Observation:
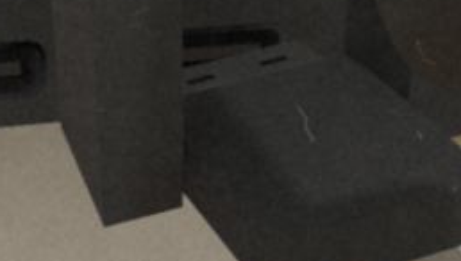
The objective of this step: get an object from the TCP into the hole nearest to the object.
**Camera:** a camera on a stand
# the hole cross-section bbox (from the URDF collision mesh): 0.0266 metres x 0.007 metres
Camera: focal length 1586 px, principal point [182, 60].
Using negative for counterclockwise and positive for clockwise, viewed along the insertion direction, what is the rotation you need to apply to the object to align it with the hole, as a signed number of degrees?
+9°
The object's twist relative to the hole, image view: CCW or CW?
CCW
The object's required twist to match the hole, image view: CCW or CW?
CW
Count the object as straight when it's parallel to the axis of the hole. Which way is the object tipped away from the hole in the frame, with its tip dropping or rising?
rising
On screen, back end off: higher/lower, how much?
Lower, 6°
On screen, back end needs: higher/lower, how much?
Higher, 6°
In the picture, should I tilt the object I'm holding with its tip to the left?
No
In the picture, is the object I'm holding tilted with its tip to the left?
Yes
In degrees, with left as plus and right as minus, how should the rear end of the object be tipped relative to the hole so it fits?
+2°
